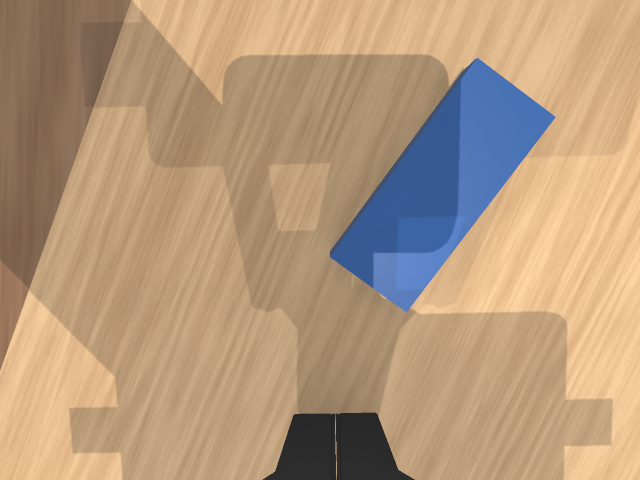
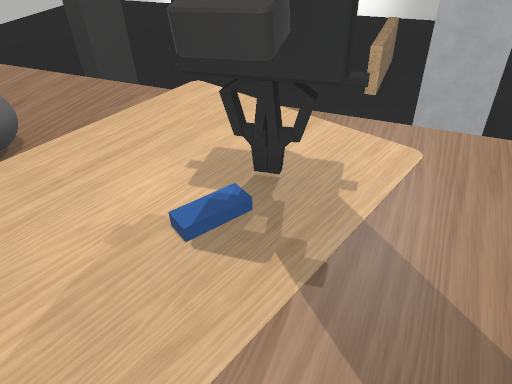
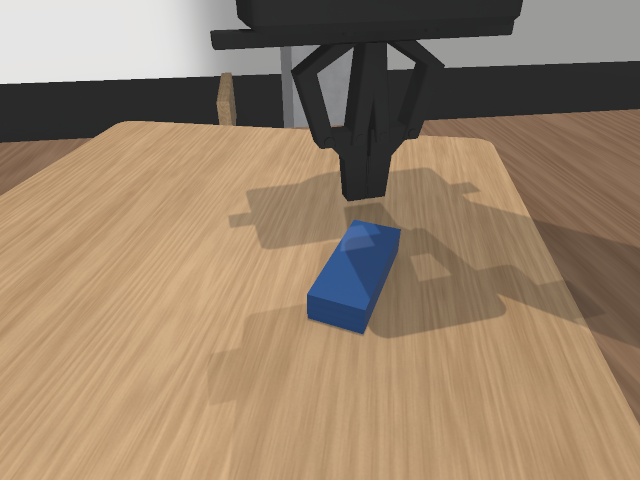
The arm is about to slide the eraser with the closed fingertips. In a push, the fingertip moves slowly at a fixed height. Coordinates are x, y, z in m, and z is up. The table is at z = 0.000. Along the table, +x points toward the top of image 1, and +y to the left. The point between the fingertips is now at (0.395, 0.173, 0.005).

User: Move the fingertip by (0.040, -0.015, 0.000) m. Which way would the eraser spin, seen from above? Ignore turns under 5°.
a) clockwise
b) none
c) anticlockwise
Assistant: b

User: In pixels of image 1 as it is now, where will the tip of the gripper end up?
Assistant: (401, 270)

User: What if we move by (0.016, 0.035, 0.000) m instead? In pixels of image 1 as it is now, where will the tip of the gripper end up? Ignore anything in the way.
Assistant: (192, 367)
